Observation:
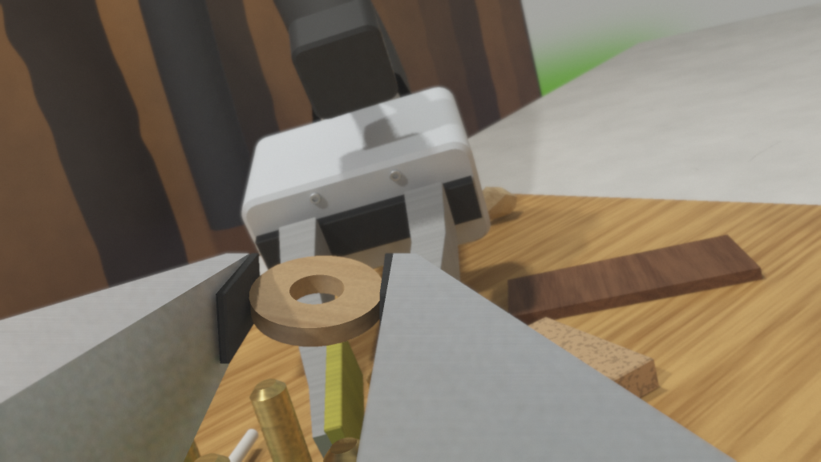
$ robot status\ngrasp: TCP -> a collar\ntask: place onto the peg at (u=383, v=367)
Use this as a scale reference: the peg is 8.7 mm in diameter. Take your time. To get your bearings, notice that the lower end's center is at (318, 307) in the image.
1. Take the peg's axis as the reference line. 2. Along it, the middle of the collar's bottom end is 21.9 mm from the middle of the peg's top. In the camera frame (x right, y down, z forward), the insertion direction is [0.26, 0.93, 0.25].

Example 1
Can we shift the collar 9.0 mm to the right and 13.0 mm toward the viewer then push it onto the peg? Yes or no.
No. That move goes the wrong way. Swing the collar's top 12° to the left and 16° away from the viewer, pivoting on its lower end. Shift the collar 9.0 mm to the right and 13.0 mm away from the viewer. Then push it straight on.
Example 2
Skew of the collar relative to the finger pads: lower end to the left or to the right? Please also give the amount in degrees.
0°
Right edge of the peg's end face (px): (394, 363)
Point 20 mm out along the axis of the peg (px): (357, 283)
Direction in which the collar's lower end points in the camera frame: [0.00, 0.88, 0.47]
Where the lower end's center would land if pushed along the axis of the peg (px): (350, 407)
